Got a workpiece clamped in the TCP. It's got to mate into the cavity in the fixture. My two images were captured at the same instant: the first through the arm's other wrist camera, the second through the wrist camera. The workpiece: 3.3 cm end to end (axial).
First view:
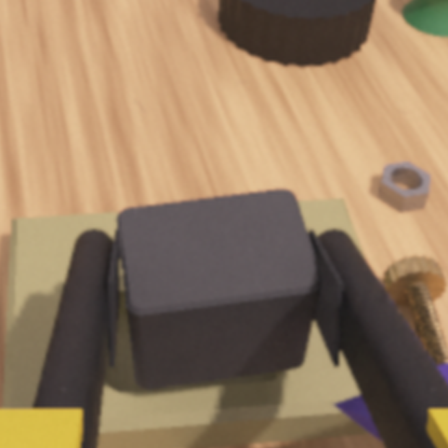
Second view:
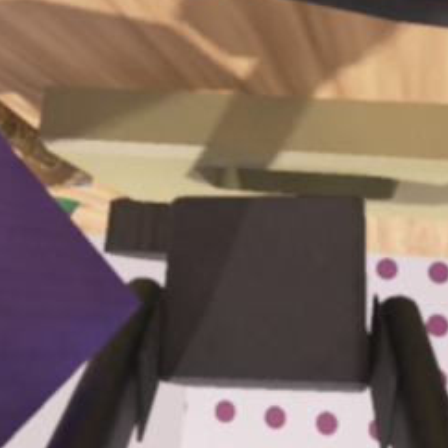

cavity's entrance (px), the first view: (189, 333)
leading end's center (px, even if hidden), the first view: (212, 329)
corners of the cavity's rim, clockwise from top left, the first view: (99, 291), (262, 280), (287, 379), (105, 394)
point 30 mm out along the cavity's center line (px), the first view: (195, 246)
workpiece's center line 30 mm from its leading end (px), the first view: (215, 253)
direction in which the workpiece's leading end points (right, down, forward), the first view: [0.03, 0.69, 0.73]
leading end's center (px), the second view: (272, 211)
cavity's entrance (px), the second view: (298, 184)
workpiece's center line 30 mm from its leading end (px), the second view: (267, 371)
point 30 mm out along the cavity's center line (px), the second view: (287, 337)
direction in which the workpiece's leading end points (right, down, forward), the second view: [0.04, -0.94, 0.34]
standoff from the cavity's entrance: 6.4 mm
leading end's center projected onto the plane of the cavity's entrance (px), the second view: (274, 179)
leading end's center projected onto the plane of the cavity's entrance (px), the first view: (210, 346)
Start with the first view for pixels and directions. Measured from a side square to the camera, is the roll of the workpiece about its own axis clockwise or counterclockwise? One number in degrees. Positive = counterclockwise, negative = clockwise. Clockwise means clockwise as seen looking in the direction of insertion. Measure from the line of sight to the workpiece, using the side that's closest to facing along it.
12.1
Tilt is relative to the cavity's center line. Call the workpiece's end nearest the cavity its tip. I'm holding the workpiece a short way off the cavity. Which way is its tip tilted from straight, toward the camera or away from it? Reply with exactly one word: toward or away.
away
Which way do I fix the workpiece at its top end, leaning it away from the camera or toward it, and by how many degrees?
Away from the camera, 7.7°
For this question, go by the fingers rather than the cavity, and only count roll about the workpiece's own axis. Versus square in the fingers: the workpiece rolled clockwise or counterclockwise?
counterclockwise
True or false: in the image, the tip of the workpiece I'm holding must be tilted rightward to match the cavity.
False
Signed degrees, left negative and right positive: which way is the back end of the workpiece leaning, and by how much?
-1.9°
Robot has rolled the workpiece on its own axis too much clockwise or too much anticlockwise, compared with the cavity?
anticlockwise
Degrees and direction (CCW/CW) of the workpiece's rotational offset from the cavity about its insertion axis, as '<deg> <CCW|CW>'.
1.8 CCW
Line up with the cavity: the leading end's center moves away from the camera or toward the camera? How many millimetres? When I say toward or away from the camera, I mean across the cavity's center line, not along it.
away, 2.6 mm
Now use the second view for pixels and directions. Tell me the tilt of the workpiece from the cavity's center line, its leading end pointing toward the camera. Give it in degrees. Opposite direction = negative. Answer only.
-7.4
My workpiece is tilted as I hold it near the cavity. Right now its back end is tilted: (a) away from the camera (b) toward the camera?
b
